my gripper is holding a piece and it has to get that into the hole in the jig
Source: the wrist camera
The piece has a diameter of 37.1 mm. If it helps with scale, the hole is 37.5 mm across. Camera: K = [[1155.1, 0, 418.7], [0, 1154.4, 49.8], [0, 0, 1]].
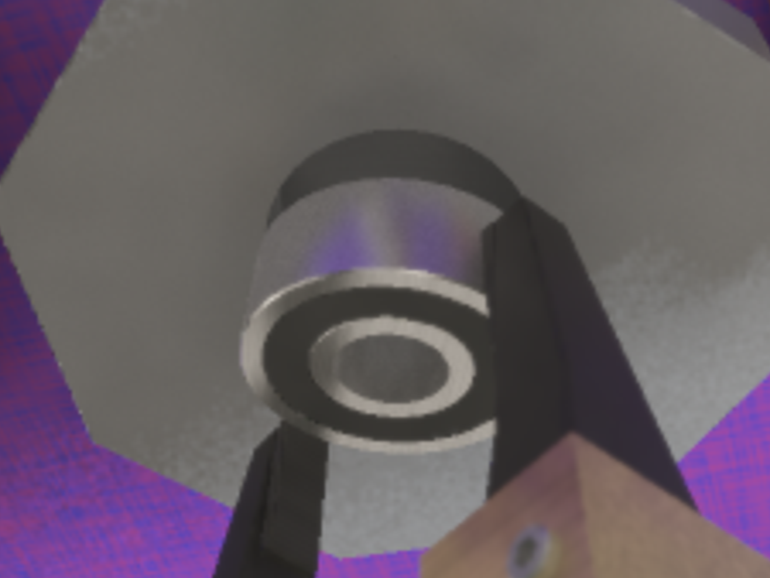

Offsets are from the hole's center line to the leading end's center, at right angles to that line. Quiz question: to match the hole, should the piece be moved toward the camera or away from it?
Away from it
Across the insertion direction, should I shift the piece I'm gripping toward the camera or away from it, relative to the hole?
I should shift it away from the camera.
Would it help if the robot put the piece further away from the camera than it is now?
Yes
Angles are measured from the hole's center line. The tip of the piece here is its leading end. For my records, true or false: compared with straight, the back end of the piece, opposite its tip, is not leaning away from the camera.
False
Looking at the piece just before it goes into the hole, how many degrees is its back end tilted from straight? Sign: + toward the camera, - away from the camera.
-13°
